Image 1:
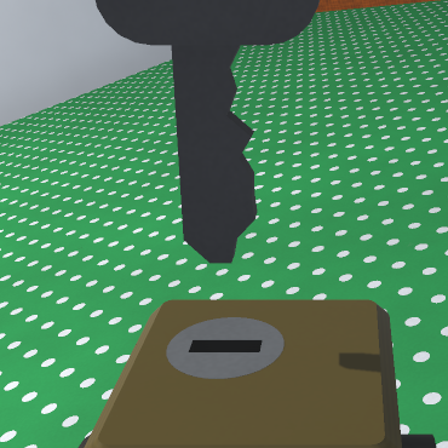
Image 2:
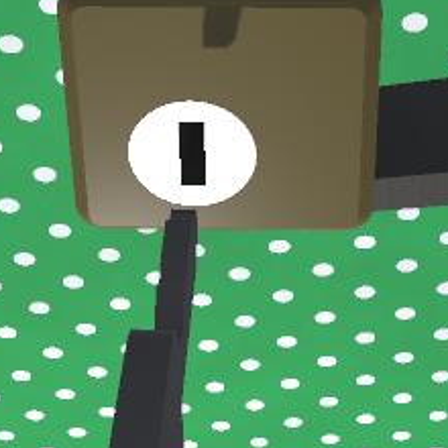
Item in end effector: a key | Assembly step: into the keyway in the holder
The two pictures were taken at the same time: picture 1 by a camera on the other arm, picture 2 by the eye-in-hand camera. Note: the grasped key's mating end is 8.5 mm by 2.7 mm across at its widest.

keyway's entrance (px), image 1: [225, 346]
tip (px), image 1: [222, 258]
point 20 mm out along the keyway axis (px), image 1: [218, 195]
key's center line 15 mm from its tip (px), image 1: [216, 139]
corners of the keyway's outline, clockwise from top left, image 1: [192, 340], [262, 340], [259, 352], [188, 352]
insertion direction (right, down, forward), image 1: [0.00, 0.96, 0.28]
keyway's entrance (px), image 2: [192, 154]
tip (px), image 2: [184, 219]
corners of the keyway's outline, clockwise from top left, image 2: [178, 122], [204, 122], [206, 185], [180, 185]
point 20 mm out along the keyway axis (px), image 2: [179, 270]
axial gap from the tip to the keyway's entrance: 11.9 mm
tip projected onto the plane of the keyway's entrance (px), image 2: [192, 153]
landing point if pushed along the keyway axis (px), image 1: [226, 346]
